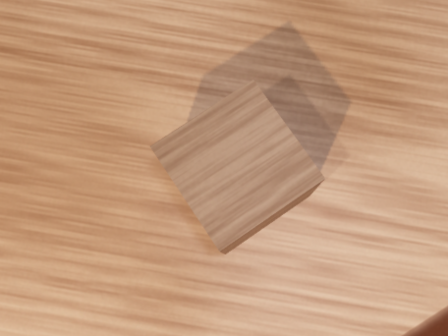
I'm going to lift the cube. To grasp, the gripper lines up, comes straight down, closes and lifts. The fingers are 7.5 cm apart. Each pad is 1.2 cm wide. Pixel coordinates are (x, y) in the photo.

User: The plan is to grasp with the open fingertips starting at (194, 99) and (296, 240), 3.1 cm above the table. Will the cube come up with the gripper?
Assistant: Yes
